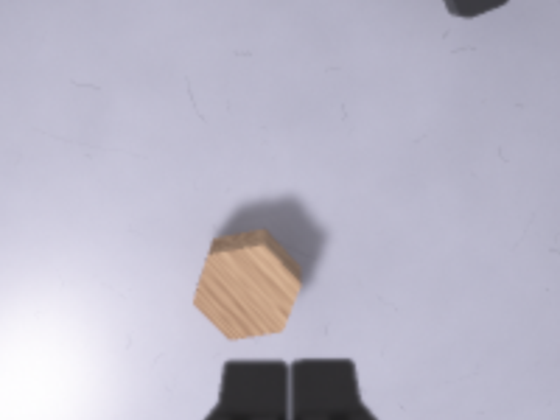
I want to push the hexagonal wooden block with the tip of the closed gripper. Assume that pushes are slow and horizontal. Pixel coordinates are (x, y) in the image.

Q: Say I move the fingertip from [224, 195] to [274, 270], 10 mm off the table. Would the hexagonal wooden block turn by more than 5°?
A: Yes

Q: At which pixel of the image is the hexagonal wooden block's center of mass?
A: [247, 284]

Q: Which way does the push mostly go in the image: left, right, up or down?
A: down
